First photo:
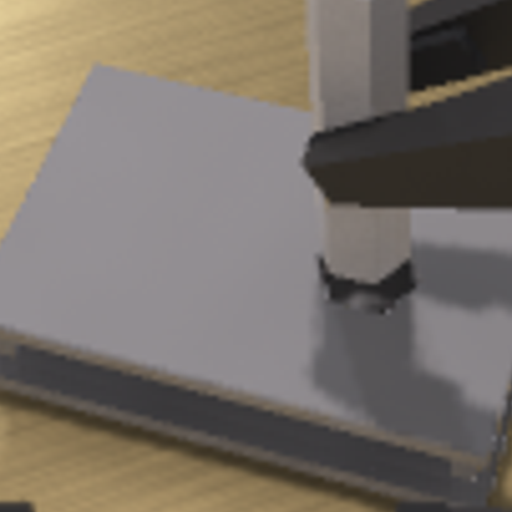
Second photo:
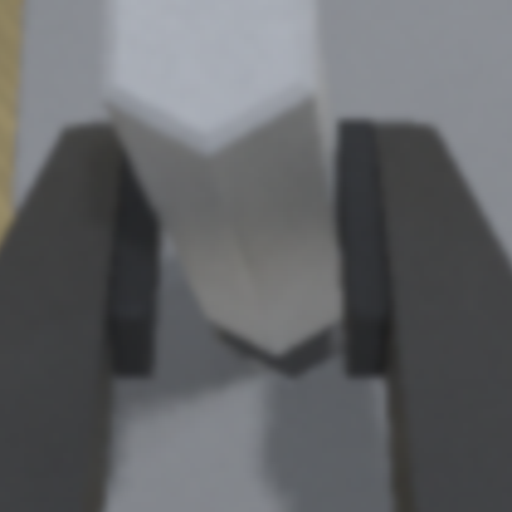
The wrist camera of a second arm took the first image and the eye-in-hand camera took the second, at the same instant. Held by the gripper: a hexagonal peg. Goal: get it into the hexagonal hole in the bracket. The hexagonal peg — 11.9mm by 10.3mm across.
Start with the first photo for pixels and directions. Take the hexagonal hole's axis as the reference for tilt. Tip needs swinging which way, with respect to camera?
Toward the camera.
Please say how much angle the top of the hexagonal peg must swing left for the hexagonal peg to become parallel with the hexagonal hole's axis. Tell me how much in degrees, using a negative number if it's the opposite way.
-2
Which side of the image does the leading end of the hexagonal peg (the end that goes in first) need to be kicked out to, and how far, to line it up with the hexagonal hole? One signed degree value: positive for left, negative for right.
2°
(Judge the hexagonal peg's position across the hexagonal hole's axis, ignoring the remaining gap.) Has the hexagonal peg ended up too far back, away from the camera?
No
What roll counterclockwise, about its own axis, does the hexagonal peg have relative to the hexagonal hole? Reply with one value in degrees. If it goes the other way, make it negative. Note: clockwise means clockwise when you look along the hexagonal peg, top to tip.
0
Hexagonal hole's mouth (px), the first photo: [368, 269]
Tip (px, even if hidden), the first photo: [363, 250]
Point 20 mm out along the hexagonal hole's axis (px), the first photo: [370, 161]
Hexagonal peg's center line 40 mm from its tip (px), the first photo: [357, 26]
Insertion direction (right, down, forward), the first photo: [0.04, 0.77, 0.63]
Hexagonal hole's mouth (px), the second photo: [292, 298]
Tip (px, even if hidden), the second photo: [277, 280]
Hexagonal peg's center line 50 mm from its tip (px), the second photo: [209, 41]
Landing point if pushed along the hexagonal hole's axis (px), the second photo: [278, 293]
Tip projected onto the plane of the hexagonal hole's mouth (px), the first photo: [362, 274]
